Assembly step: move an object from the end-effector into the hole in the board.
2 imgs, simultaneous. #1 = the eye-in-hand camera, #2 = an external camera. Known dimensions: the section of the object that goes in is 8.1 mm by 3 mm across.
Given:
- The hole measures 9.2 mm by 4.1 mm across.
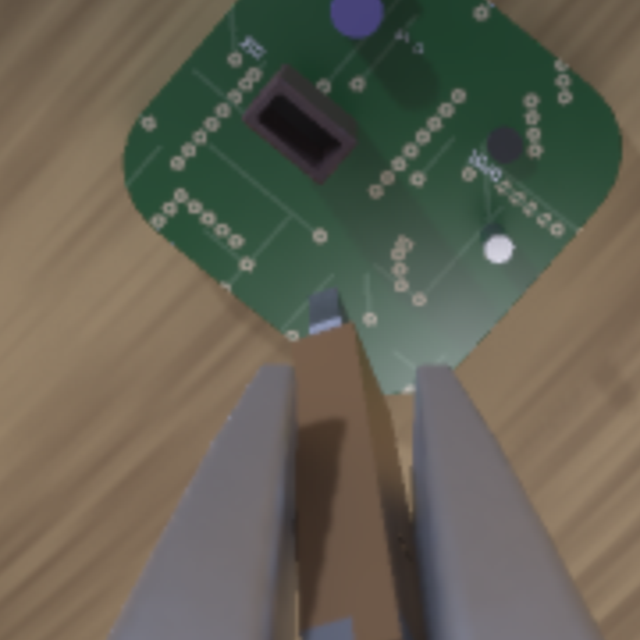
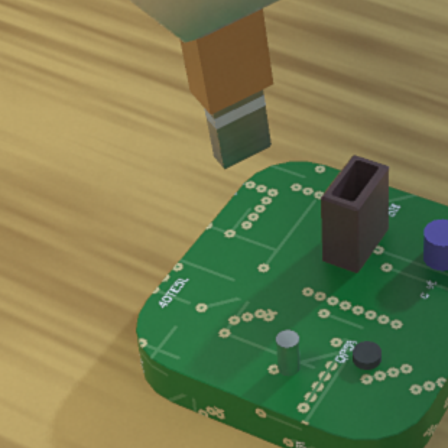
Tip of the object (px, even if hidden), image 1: (335, 323)
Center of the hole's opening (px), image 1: (299, 131)
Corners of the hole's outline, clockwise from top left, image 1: (279, 91), (343, 144), (319, 172), (254, 119)
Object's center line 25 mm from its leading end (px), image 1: (348, 438)
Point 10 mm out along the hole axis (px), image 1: (293, 148)
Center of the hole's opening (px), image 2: (355, 180)
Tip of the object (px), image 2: (243, 152)
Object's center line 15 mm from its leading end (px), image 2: (230, 77)
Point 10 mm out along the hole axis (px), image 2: (354, 131)
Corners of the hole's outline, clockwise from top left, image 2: (356, 159), (380, 166), (353, 202), (329, 194)
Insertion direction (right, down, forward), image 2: [0.00, 0.76, 0.65]
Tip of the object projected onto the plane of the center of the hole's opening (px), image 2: (247, 217)
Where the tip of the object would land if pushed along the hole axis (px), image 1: (338, 286)

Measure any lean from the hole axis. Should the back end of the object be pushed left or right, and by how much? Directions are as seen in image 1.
Left, 4°

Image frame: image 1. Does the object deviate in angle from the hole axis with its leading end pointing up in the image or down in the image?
Up

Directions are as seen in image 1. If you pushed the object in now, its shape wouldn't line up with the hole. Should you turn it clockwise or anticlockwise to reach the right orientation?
Turn it anticlockwise.

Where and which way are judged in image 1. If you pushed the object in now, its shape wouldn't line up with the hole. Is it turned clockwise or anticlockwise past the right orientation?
It's turned clockwise past it.

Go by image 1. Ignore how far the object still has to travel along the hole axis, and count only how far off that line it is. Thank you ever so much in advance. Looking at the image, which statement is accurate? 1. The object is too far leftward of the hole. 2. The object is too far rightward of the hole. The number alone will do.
2

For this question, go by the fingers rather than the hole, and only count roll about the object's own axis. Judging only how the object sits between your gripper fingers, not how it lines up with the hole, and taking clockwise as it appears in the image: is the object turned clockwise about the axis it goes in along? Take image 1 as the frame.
No

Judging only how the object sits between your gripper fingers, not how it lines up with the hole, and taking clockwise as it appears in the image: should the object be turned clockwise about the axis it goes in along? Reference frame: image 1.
Yes

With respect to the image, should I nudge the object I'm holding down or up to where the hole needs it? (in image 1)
up

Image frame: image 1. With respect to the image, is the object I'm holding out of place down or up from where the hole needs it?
down

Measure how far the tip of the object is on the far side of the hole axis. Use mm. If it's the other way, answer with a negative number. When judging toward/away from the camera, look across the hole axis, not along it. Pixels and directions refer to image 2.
-7

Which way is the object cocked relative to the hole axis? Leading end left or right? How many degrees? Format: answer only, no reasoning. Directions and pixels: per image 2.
4 deg right
